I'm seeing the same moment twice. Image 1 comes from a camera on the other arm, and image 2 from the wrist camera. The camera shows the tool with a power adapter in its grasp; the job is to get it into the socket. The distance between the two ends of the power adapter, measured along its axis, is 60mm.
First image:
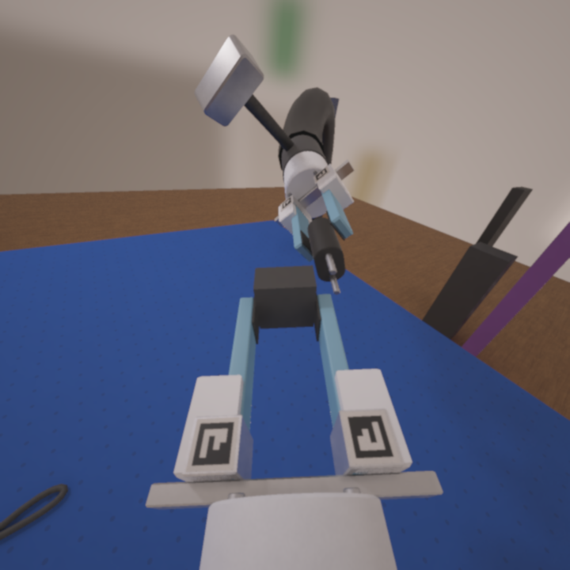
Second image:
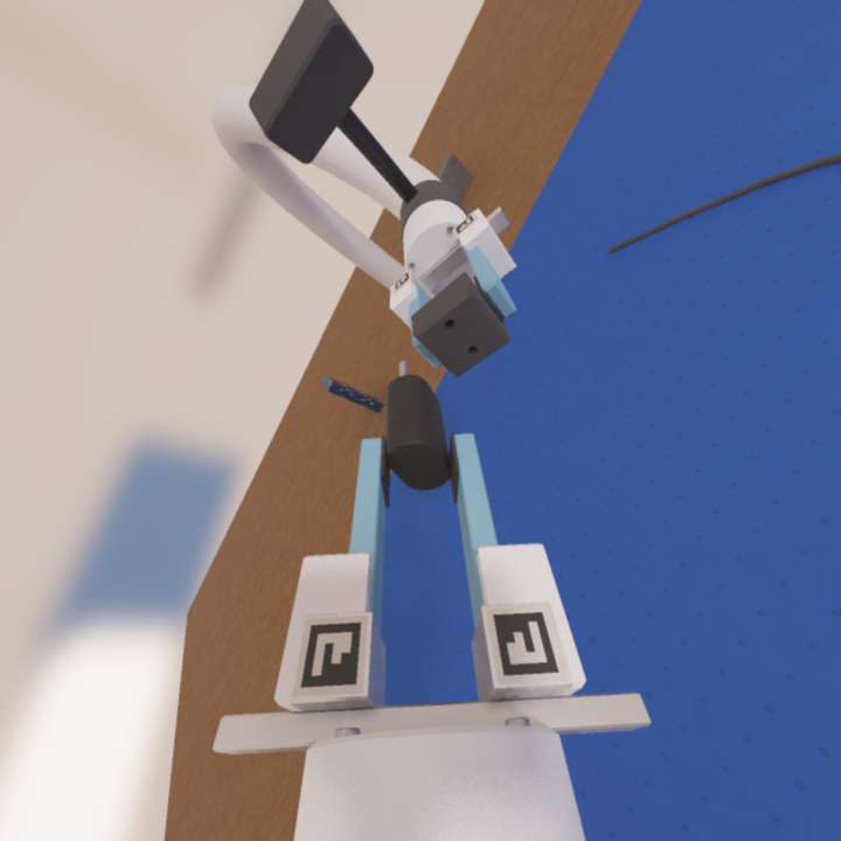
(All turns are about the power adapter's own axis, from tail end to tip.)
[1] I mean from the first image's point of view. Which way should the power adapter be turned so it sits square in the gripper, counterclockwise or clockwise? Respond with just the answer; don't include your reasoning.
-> Counterclockwise
